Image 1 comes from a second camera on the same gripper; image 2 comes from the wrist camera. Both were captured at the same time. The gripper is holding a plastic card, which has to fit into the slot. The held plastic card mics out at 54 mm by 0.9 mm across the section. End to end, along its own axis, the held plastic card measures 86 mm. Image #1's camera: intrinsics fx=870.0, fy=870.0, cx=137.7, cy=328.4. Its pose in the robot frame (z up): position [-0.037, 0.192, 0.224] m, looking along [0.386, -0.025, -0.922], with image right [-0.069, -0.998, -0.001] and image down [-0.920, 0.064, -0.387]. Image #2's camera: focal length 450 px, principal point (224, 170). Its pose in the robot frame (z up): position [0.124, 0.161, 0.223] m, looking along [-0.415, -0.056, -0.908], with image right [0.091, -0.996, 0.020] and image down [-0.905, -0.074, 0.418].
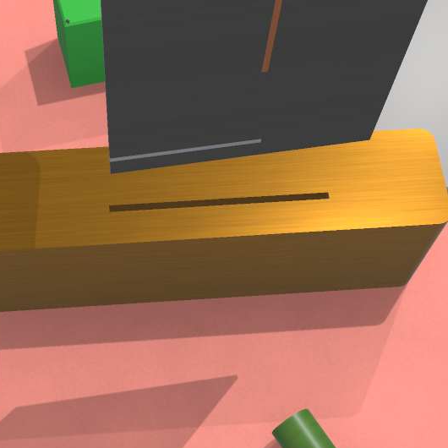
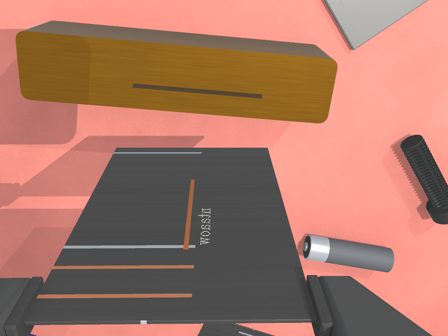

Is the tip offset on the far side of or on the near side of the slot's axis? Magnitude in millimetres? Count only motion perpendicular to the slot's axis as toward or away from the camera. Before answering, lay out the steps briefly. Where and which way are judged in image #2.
Image #2: tip at (192, 148), slot at (197, 91)
Image #1: tip at (240, 155), slot at (219, 202)
Let g be the gap along the axis, d the offset away from image #2's camera, and s the offset to the right in image #2
s ≈ 0.7 mm
In image #2 it looks 20.4 mm out along the axis: 0.26 g + 0.97 d - 0.01 s = 20.4
In image #1 it looks 10.0 mm out along the axis: 0.52 g - 0.84 d + 0.16 s = 10.0
Solving: g = 37.0 mm, d = 11.1 mm
=> 11.1 mm to the far side
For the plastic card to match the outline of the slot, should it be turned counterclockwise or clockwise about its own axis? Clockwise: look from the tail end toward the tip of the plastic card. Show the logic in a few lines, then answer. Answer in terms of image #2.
Across its tip, its midline runs from (120, 148) to (263, 148)
Matched to the slot, that would run from (120, 143) to (263, 154)
So it's rolled about 5° counterclockwise
=> clockwise
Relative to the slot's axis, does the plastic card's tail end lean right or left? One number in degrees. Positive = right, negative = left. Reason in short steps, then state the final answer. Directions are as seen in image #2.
Tip at (192, 148)
50 mm back along its center line: (183, 221)
If it were straight, that would be at (183, 221)
The difference has a component of 0.0 px left
At about 3.9 px/mm, that's 0.0 / 3.9 = 0.0 mm
Its tail end leans asin(0.0 / 50) = 0° that way
=> 0
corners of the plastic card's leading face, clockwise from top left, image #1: (116, 169), (361, 137), (363, 141), (117, 173)
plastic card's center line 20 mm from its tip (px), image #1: (252, 93)
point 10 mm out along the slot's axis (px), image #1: (222, 180)
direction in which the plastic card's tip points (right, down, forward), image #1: [0.00, 0.39, 0.92]
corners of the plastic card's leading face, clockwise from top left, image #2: (120, 147), (263, 147), (263, 149), (120, 149)
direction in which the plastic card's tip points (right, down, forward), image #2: [-0.02, -0.42, 0.91]
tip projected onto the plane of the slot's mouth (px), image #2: (196, 116)
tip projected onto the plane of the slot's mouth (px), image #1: (224, 242)
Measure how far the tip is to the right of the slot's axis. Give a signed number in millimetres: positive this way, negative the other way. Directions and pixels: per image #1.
2.9
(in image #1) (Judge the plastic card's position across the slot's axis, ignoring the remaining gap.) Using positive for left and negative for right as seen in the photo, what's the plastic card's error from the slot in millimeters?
-2.9 mm
